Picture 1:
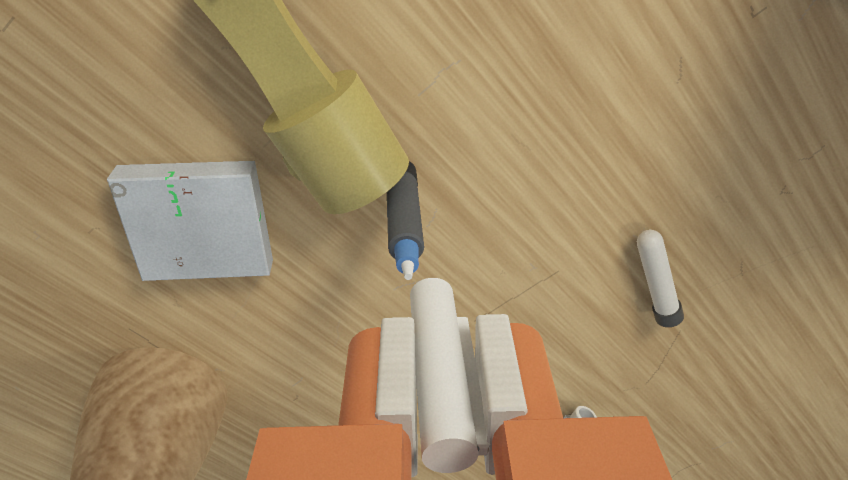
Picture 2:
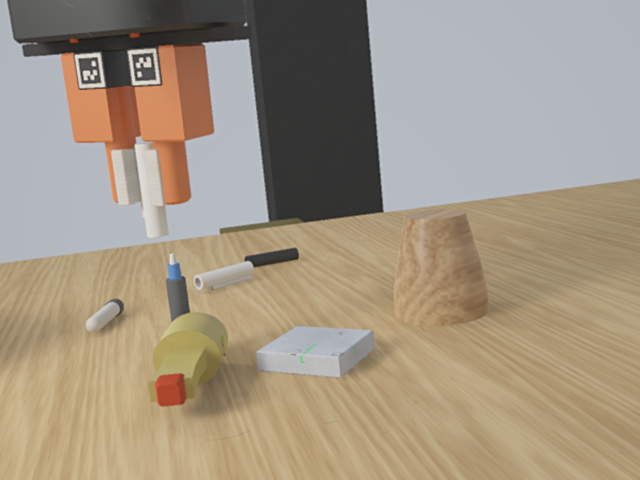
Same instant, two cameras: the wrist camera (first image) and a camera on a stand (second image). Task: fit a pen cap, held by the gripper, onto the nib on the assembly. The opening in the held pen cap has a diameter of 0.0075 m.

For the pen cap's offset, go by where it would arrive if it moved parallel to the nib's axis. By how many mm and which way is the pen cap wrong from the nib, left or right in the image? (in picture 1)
5.4 mm right

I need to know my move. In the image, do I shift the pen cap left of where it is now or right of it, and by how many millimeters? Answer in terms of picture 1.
Left of it, 5.4 mm

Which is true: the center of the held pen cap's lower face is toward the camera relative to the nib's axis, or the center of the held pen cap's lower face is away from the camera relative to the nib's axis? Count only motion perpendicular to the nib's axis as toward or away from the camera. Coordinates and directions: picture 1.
Toward

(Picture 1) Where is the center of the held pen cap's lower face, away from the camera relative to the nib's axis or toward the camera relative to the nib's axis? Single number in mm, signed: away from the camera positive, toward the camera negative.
-1.9
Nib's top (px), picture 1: (408, 276)
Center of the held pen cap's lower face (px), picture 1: (431, 293)
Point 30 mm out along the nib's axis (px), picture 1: (414, 363)
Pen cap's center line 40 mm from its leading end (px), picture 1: (447, 431)
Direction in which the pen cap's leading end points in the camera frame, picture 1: [-0.07, -0.58, 0.81]
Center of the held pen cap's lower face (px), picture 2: (158, 235)
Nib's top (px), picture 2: (172, 254)
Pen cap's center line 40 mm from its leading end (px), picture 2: (147, 154)
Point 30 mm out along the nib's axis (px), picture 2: (163, 193)
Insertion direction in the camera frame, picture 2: [0.09, 0.98, 0.19]
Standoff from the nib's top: 9.6 mm
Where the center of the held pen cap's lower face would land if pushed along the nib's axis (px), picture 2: (160, 255)
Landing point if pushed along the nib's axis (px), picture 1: (428, 269)
